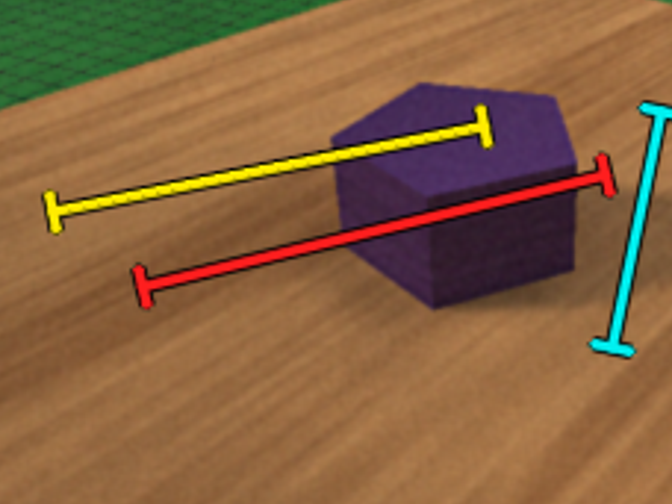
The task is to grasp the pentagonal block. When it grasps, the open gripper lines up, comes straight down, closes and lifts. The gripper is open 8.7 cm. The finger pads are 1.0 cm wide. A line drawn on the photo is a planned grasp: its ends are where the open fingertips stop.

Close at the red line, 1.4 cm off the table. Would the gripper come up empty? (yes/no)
no
